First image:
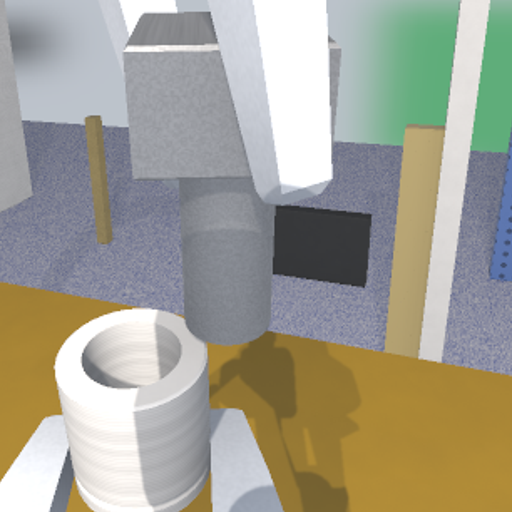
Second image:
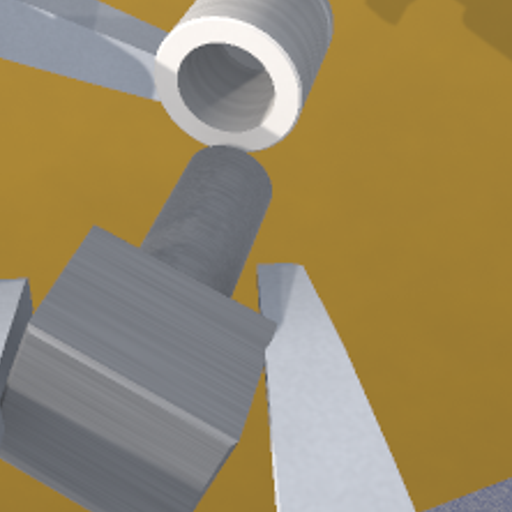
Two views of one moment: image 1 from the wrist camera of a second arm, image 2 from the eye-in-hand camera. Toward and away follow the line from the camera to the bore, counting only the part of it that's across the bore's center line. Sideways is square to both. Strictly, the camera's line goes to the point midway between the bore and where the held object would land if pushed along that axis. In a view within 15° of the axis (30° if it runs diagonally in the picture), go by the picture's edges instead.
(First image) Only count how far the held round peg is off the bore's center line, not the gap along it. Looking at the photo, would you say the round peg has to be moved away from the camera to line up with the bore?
No

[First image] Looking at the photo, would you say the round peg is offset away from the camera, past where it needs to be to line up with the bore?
Yes

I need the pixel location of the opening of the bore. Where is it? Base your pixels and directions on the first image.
(131, 352)

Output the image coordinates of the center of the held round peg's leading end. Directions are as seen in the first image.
(227, 317)

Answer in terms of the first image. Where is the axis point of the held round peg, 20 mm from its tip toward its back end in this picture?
(227, 199)

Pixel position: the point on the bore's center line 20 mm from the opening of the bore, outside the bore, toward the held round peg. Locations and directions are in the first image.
(118, 231)

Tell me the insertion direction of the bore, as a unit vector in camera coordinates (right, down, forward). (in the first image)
[0.02, 0.89, 0.46]

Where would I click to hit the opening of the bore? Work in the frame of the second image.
(225, 88)

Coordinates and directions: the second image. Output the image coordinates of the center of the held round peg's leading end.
(228, 183)

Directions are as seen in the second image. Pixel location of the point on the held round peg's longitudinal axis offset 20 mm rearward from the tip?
(180, 282)

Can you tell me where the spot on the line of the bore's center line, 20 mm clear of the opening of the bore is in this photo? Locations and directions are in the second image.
(173, 174)

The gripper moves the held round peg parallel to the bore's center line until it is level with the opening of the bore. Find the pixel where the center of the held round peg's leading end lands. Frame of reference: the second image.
(230, 179)

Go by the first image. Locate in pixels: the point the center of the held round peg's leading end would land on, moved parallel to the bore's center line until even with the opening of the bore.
(227, 322)
